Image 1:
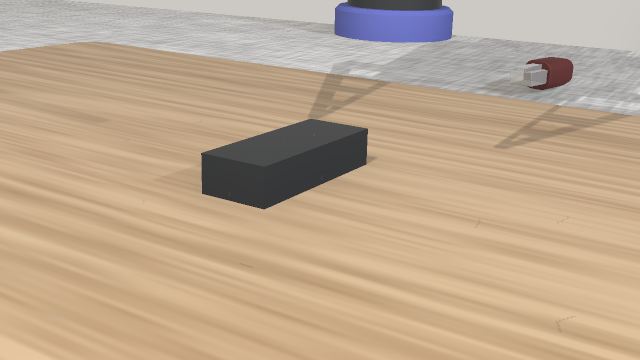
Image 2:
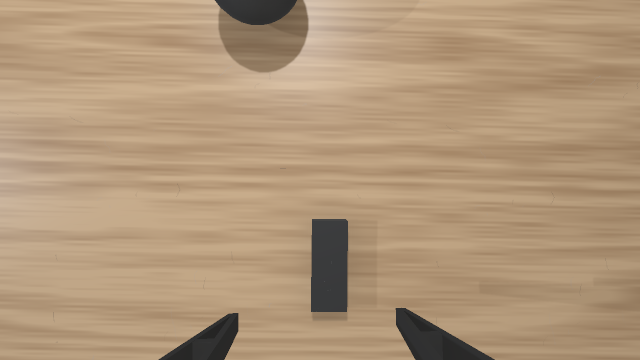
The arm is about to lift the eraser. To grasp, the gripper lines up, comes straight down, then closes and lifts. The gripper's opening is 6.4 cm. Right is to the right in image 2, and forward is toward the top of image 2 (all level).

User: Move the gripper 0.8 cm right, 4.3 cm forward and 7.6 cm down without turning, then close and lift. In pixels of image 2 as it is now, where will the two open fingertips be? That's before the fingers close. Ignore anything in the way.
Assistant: [279, 206] and [378, 203]

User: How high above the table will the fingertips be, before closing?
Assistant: 0.4 cm

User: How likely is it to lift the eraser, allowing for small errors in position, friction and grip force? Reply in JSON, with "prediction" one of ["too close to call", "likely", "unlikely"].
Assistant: {"prediction": "unlikely"}

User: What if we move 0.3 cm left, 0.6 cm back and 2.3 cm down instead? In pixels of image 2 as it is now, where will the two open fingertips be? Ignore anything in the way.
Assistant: [243, 315] and [378, 311]

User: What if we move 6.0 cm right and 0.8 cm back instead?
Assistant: [385, 341] and [540, 336]

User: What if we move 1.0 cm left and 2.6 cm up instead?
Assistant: [189, 354] and [385, 347]

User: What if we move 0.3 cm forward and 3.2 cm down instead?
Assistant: [253, 289] and [380, 285]

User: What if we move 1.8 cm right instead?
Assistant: [283, 321] and [440, 316]

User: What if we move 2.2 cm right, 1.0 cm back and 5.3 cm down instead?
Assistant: [298, 301] and [411, 297]

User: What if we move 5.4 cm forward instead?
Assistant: [239, 188] and [395, 184]
